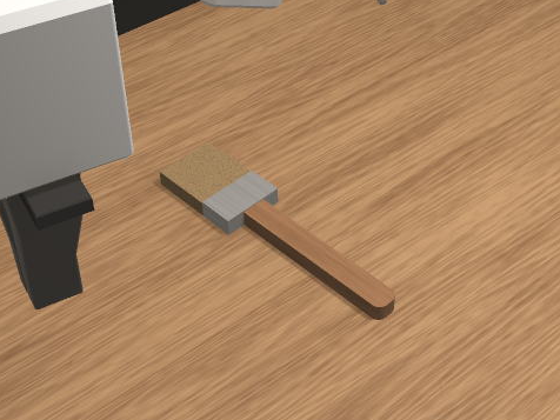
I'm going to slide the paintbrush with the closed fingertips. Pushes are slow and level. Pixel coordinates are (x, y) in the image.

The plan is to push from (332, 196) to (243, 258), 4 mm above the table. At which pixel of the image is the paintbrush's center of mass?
(258, 215)

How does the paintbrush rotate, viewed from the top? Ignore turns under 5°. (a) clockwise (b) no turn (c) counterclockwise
a
